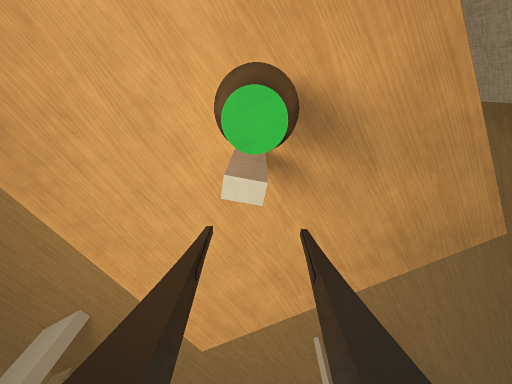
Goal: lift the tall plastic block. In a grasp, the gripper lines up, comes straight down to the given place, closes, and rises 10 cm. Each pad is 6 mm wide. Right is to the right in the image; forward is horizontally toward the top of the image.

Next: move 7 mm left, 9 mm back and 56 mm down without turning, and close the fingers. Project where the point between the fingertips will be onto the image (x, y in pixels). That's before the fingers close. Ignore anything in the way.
(249, 201)

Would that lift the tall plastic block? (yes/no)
no

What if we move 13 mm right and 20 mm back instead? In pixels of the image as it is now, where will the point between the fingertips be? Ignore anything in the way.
(275, 256)

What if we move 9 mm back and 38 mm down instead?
(257, 211)

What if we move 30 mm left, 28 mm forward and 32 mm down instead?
(214, 170)

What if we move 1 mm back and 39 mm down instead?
(257, 201)

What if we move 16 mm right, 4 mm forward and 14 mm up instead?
(285, 239)

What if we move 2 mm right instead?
(259, 230)

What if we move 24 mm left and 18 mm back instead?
(220, 252)

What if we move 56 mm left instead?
(167, 229)
